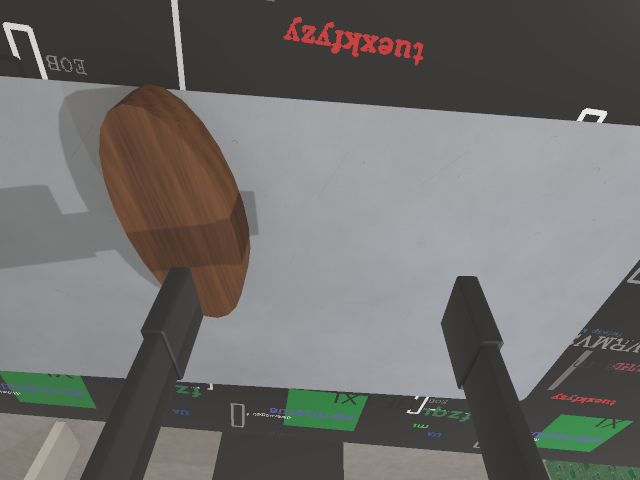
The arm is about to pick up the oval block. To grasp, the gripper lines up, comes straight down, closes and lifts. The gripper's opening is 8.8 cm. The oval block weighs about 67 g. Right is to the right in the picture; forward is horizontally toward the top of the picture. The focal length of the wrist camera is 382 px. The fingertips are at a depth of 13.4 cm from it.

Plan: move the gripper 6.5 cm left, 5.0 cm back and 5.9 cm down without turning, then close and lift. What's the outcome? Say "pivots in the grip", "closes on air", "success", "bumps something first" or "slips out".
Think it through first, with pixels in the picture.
Open fingertips: (128, 272) and (286, 277)
Their height above the table: 1.0 cm
Way in: clear.
The fingers overlap it by 1.2 cm from their tips.
Width at the pads: 4.6 cm
Once gripped, the pads press on it about 10° from head-on.
Weight: about 67 g
Center of mass: (187, 219), 3.9 cm horizontally from the middle of where it's gripped
The pads can hold that.
Answer: success
